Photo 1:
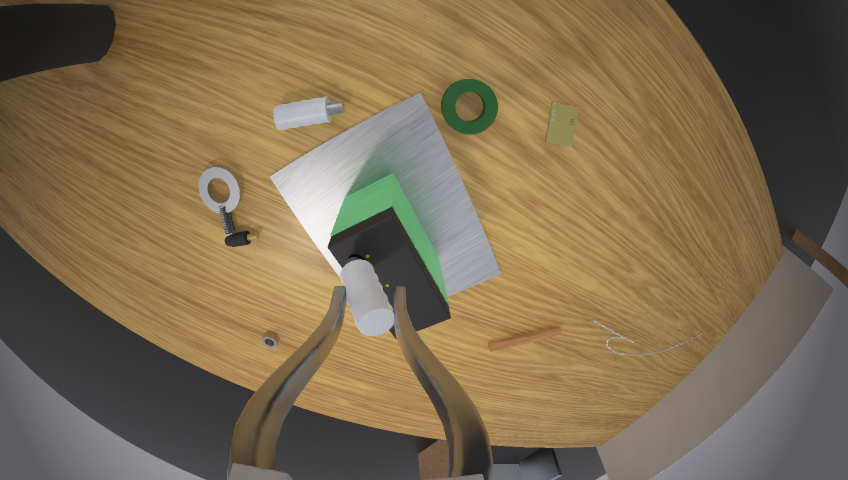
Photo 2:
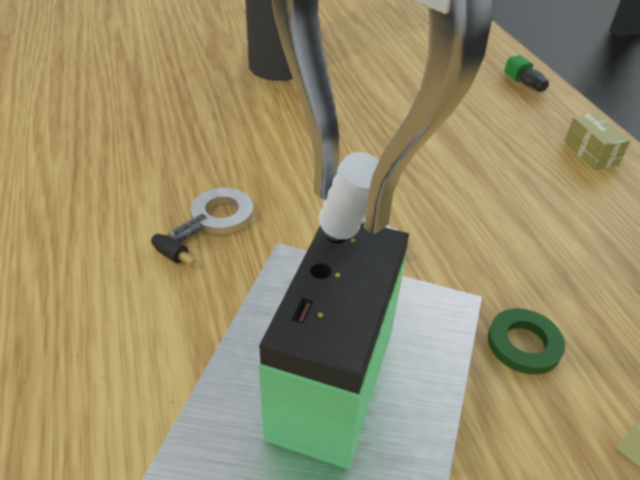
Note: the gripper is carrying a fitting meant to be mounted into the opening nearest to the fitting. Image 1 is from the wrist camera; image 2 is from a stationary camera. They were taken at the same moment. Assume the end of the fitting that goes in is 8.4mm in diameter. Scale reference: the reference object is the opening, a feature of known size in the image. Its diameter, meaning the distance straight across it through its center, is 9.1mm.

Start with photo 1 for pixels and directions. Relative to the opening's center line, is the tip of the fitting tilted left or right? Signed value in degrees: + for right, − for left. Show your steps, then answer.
Tip at (352, 263)
30 mm back along its center line: (366, 298)
If it were straight, that would be at (346, 298)
The difference has a component of 20.4 px right
At about 2.13 px/mm, that's 20.4 / 2.13 = 9.6 mm
Its tail end leans asin(9.6 / 30) = 19° that way, so its tip points left
Final answer: -19

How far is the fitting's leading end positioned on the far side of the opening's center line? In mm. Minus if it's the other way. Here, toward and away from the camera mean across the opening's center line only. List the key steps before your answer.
Photo 1: tip at (352, 263), opening at (356, 261)
Photo 2: tip at (334, 232), opening at (337, 236)
Let g be the gap along the axis, d the offset away from photo 1's camera, and s the offset to the right in photo 1
s ≈ -1.4 mm
In photo 1 it looks 1.5 mm out along the axis: 0.55 g + 0.83 d + 0.01 s = 1.5
In photo 2 it looks 1.5 mm out along the axis: 0.73 g - 0.39 d - 0.56 s = 1.5
Solving: g = 1.4 mm, d = 0.9 mm
Final answer: 0.9
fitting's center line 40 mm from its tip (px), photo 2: (358, 180)
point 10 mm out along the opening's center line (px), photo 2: (338, 219)
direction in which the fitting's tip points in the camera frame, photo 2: [-0.22, 0.50, 0.84]
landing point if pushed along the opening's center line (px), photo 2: (333, 235)
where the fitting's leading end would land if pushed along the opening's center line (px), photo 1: (353, 261)
